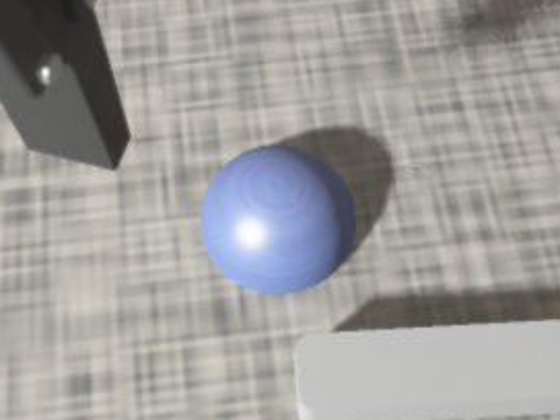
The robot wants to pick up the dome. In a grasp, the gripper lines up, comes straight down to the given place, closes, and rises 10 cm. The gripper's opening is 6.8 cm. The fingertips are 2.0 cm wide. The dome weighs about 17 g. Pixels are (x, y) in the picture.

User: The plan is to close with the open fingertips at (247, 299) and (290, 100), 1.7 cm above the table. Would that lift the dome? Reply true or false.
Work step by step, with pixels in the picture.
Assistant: Way in: clear.
The fingers overlap it by 0.8 cm from their tips.
They meet a corner or a slope.
That's too steep for friction to hold.
Answer: false
